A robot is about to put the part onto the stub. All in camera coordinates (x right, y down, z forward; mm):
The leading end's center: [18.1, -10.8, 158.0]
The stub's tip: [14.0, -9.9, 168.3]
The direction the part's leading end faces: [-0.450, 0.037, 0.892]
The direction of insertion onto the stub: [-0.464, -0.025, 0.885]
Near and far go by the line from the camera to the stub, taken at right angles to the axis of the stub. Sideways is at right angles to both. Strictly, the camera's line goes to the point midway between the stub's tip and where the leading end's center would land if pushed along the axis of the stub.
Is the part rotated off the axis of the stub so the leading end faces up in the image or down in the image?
Down

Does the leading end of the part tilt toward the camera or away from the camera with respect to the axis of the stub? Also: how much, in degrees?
Away, 1°

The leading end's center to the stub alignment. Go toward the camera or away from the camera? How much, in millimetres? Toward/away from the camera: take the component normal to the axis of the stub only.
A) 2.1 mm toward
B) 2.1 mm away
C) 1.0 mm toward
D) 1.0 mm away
D

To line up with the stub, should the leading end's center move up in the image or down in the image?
Down
